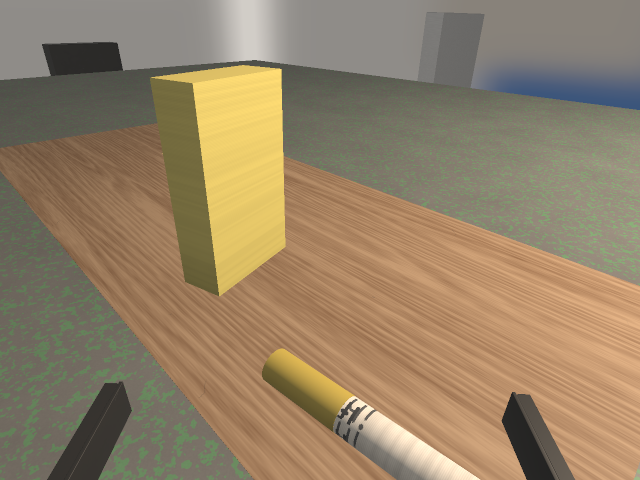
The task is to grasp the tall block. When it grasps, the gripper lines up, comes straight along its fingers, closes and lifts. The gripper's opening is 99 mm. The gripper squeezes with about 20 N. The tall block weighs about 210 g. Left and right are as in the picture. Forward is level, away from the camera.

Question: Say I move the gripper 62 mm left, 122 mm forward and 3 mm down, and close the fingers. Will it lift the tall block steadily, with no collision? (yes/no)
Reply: no

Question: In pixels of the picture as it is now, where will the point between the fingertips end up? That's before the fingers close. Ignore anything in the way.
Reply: [200, 210]

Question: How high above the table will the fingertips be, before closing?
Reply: 56 mm

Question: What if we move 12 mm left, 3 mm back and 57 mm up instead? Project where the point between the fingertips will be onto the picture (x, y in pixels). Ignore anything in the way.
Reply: [256, 207]

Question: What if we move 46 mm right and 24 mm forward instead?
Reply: [464, 339]

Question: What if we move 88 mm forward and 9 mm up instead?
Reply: [318, 220]

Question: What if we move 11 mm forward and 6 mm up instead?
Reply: [317, 353]
